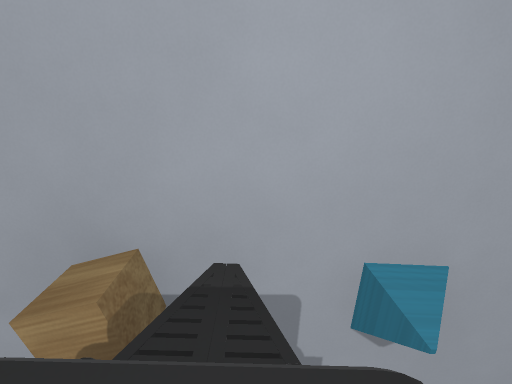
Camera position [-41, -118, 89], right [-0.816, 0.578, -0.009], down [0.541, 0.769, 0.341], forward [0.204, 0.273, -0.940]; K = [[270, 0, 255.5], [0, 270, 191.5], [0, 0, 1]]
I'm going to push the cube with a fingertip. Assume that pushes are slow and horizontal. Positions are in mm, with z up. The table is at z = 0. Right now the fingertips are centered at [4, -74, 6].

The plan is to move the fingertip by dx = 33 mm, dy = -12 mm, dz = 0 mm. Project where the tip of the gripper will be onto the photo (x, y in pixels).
[138, 291]

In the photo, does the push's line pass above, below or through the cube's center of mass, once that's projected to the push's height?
Through it

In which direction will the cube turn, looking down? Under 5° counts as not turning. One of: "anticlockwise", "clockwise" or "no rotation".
no rotation

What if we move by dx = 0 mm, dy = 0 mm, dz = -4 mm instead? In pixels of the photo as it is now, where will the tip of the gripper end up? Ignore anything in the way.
[227, 265]
